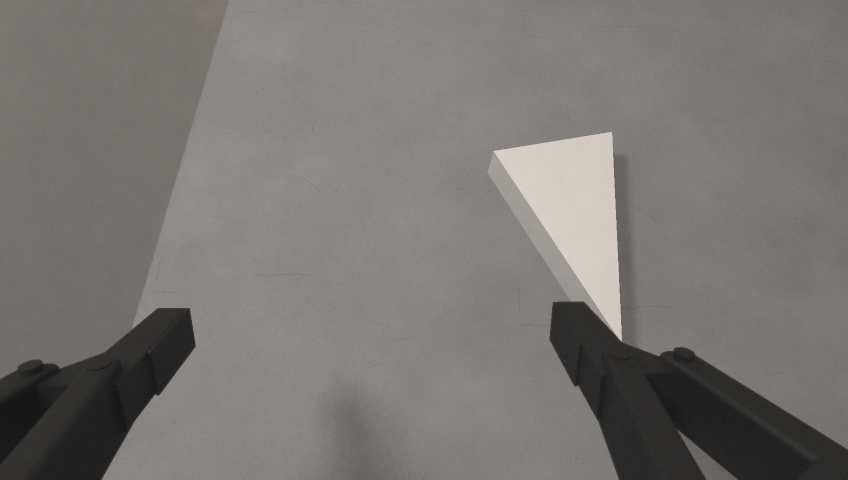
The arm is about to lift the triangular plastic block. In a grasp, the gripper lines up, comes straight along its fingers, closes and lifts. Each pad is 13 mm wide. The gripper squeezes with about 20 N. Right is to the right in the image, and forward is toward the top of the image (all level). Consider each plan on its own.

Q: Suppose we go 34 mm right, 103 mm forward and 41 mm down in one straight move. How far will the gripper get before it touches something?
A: All the way

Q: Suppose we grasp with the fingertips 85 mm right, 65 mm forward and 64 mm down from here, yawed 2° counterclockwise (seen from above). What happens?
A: It's held firmly, and lifts cleanly.

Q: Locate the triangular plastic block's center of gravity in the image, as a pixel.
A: [567, 211]

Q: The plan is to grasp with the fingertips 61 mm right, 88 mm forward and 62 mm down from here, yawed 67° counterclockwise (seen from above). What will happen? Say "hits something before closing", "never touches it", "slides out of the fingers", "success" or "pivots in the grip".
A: slides out of the fingers

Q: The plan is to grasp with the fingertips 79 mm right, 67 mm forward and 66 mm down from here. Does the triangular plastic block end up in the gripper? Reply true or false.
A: true

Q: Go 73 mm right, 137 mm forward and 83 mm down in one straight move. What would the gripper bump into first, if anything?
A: The triangular plastic block

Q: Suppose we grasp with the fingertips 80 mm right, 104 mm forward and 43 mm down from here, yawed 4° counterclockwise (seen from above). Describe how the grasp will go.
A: The fingers miss it, and close on air.

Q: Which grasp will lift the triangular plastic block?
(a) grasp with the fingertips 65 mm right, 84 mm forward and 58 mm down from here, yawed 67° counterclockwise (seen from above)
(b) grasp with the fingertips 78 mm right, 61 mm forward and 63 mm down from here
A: (b)

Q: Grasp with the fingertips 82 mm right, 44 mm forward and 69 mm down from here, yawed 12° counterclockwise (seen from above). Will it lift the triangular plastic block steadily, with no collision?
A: Yes

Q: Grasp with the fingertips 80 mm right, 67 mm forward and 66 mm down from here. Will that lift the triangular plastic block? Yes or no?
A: Yes
